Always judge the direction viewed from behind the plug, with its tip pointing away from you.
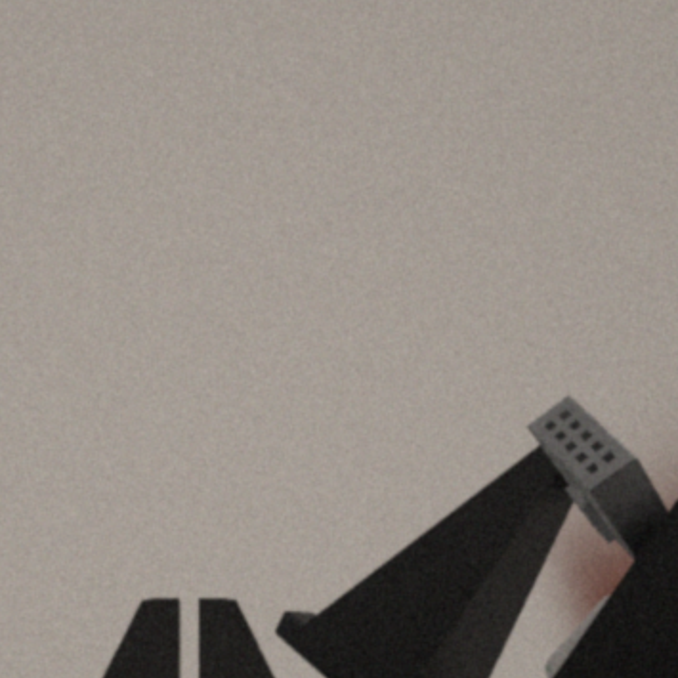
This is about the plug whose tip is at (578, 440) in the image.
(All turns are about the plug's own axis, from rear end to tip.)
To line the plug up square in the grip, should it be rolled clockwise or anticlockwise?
Clockwise

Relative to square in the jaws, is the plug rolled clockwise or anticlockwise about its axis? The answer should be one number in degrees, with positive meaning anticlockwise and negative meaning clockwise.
21
